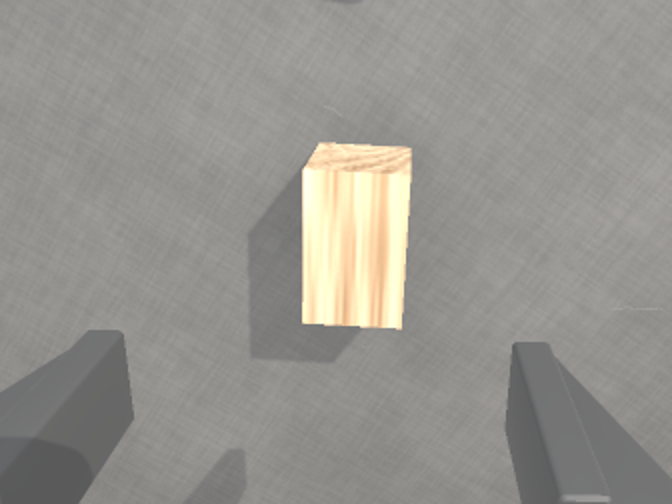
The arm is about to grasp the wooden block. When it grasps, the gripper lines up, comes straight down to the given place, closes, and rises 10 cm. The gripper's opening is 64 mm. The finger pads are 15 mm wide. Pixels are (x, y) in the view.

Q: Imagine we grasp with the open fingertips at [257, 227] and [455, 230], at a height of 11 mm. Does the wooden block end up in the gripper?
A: Yes.
